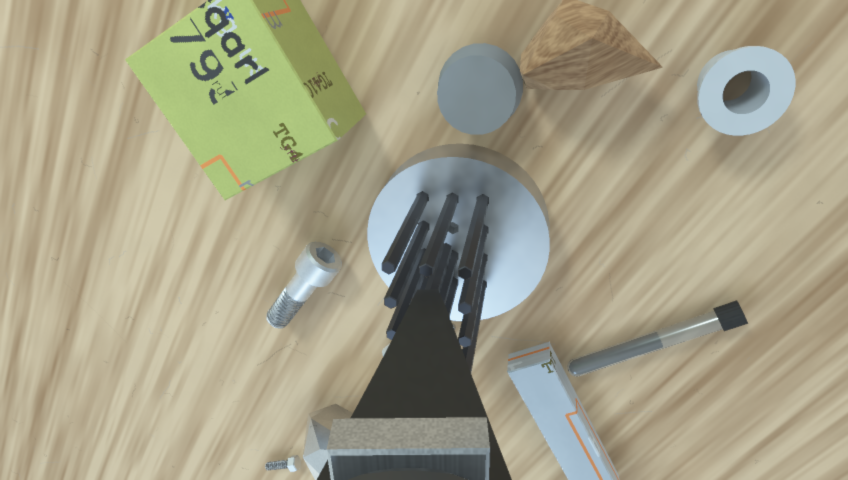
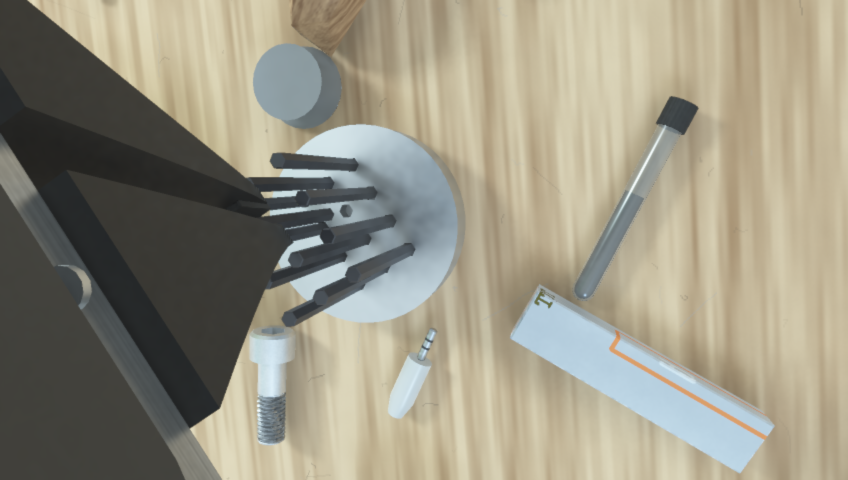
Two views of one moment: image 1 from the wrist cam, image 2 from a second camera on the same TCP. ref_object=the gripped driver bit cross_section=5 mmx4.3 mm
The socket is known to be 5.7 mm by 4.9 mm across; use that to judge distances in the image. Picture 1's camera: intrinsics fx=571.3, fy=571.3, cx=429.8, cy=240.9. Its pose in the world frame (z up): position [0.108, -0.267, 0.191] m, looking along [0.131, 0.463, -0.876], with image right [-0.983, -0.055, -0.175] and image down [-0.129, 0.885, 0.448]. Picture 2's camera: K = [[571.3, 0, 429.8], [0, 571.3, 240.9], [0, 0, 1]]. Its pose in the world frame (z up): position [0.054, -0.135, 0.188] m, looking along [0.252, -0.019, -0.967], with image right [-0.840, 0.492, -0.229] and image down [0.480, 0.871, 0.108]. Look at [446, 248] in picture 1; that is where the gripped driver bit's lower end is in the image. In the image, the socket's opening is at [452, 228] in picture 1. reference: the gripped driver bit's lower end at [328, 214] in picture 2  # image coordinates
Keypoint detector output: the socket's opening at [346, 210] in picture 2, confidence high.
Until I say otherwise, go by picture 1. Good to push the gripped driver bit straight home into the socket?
Yes. It's lined up and straight, so guide it straight in.
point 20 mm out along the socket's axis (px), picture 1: [445, 250]
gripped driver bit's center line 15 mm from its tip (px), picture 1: [439, 267]
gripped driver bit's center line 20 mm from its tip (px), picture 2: [303, 218]
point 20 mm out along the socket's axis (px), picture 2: [324, 214]
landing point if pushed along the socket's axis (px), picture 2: [346, 211]
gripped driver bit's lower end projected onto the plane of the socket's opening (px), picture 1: [452, 228]
